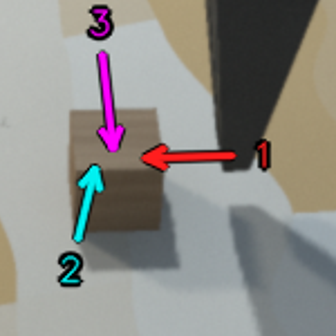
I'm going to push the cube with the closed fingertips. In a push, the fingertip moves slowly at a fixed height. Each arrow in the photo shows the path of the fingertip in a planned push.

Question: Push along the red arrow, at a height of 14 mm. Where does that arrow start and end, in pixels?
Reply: From [232, 155] to [146, 158]

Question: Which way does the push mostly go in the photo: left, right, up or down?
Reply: left

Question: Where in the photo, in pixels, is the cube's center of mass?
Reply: [115, 170]

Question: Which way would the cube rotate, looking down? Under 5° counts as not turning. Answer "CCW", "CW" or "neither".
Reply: neither
